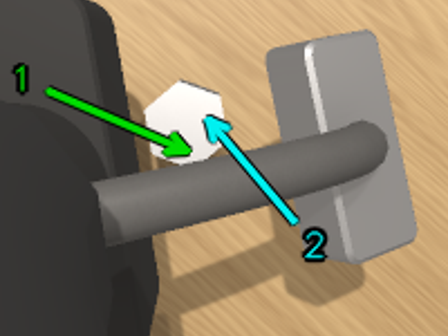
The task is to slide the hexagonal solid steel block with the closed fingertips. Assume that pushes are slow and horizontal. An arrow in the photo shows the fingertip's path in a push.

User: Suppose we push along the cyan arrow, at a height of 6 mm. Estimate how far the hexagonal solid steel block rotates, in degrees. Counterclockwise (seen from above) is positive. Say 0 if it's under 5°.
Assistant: 33
